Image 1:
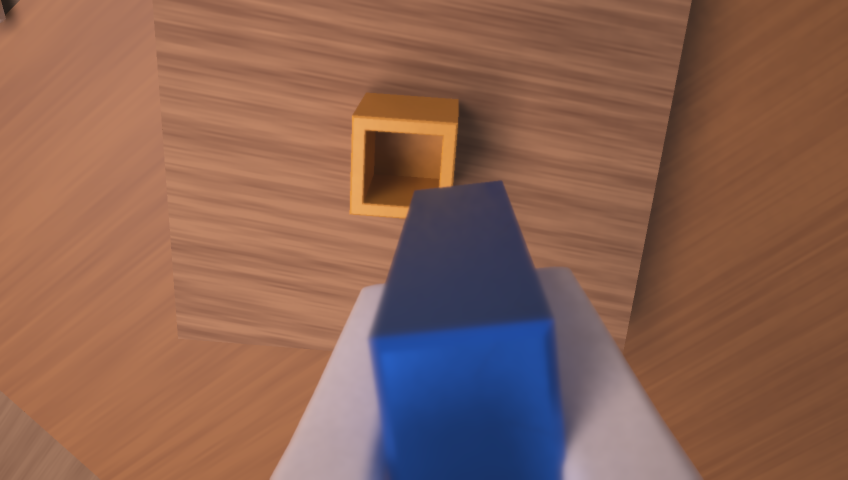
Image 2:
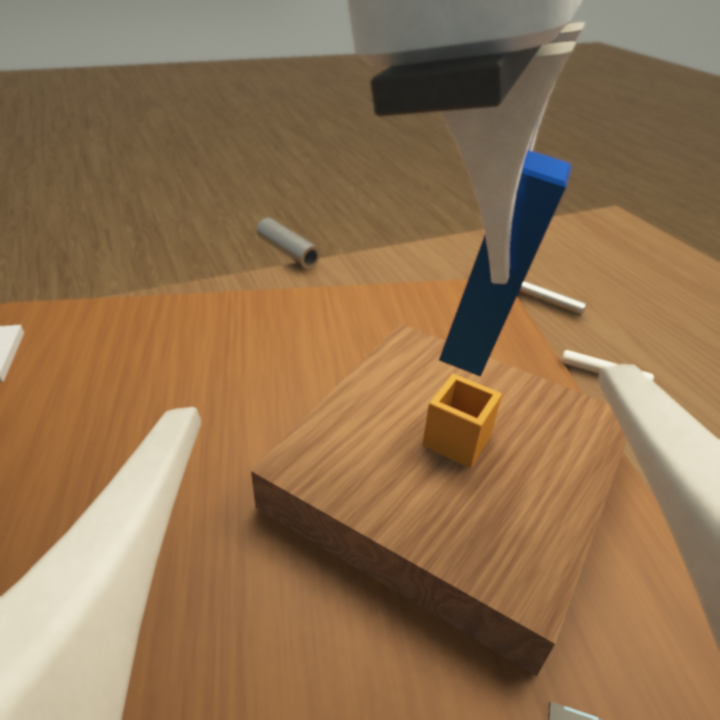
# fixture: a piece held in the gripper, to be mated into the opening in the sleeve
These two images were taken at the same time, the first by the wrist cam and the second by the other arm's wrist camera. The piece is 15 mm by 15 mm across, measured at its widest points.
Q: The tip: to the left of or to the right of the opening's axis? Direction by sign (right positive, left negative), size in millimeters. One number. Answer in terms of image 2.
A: -3.9
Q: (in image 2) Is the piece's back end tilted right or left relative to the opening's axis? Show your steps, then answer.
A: Tip at (463, 357)
50 mm back along its center line: (515, 231)
If it were straight, that would be at (490, 223)
The difference has a component of 25.5 px right
At about 3.55 px/mm, that's 25.5 / 3.55 = 7.2 mm
Its back end leans asin(7.2 / 50) = 8° that way, so its tip points left
Final answer: Right
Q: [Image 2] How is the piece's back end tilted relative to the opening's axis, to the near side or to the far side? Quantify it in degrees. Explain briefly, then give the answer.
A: If it were straight, the piece would be seen about 52° from end-on
It's seen about 51° from end-on
Its back end leans 52 - 51 = 1° to the near side, so its tip points to the far side
Final answer: Near side, 1°
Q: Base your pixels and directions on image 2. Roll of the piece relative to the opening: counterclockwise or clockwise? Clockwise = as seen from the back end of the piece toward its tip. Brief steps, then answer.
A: Across its tip, its midline runs from (445, 350) to (481, 364)
Matched to the opening, that would run from (447, 348) to (480, 366)
So it's rolled about 11° counterclockwise
Final answer: Counterclockwise
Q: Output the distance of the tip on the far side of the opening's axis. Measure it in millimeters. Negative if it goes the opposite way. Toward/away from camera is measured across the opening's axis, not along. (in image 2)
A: -12.2
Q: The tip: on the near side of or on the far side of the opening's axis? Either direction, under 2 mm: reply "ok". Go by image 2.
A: Near side
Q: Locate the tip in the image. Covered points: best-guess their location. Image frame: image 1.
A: (463, 226)
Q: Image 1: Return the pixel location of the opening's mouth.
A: (402, 170)
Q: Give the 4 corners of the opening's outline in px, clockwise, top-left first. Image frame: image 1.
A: (365, 130), (442, 136), (437, 209), (363, 203)
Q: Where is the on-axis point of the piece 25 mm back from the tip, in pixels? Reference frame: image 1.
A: (464, 266)
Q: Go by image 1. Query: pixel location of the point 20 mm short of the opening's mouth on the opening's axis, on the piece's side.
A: (394, 202)
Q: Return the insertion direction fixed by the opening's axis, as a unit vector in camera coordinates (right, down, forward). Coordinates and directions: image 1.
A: [0.05, -0.38, 0.92]
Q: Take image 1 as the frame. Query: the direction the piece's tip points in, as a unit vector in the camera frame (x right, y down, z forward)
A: [0.04, -0.24, 0.97]
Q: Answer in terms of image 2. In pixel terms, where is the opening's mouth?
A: (466, 397)
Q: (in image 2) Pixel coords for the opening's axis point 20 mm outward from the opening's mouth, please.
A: (474, 358)
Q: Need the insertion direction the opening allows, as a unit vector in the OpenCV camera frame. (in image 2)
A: [-0.04, 0.78, 0.63]
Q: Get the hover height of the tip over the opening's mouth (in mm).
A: 28.8 mm
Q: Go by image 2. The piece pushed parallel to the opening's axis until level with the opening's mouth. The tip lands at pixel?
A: (451, 416)
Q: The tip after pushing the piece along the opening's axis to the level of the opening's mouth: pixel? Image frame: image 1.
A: (462, 176)
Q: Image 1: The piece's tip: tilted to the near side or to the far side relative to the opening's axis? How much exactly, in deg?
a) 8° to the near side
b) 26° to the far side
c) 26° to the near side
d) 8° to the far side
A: d
